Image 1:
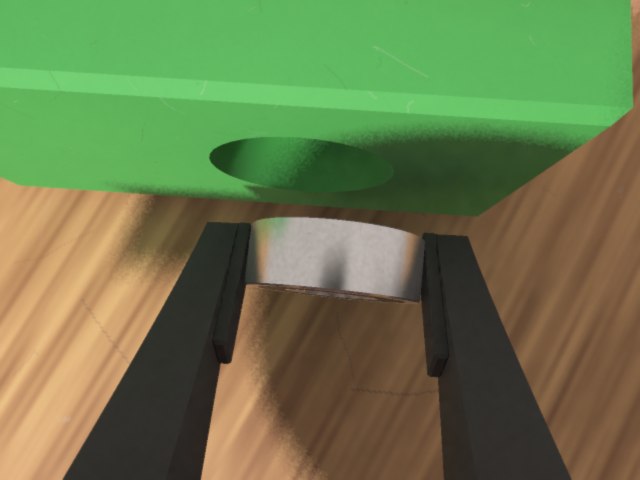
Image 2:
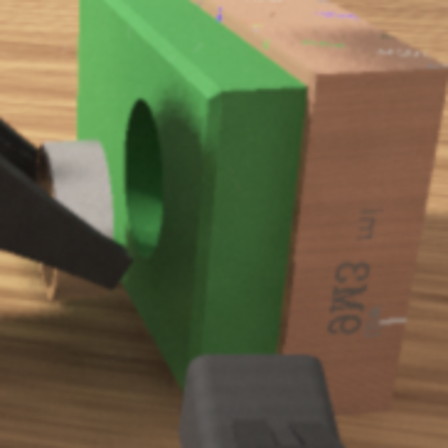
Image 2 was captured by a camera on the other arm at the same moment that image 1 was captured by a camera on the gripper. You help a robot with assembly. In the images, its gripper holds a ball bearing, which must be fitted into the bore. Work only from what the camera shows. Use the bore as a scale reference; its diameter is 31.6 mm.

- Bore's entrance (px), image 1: (301, 168)
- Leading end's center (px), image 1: (337, 235)
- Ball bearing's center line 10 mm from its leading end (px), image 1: (331, 291)
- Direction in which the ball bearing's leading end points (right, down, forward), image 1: [0.11, -0.98, 0.14]
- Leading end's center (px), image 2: (98, 218)
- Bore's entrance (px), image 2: (142, 179)
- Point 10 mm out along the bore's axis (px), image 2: (93, 181)
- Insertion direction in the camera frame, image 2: [0.99, -0.08, 0.13]
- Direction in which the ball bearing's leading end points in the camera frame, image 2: [0.99, -0.08, 0.09]
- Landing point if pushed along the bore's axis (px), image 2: (149, 215)
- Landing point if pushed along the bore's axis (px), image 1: (341, 179)
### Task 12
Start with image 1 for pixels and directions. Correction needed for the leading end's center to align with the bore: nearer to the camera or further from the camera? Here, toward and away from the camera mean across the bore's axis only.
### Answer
Nearer
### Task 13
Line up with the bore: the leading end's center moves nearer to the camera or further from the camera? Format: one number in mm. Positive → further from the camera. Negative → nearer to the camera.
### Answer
-4.9
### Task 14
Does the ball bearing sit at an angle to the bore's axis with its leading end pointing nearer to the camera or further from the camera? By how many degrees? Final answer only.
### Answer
1° nearer
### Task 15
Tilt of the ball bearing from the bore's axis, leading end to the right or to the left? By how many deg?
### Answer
2° right
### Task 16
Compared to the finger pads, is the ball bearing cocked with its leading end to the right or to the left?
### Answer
Right
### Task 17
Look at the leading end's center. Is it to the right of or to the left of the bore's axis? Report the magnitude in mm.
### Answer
7.1 mm right
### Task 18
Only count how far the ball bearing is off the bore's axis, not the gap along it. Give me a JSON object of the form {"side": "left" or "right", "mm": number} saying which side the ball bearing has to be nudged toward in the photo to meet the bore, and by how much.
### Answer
{"side": "left", "mm": 7.1}
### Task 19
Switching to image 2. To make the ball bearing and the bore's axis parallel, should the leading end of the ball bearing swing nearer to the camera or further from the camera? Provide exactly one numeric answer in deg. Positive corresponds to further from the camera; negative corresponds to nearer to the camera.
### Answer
2
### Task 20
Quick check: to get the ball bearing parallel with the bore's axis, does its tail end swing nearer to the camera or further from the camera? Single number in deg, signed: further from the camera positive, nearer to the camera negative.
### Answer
-2
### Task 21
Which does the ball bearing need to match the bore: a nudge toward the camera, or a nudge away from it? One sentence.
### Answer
It needs a nudge away from the camera.
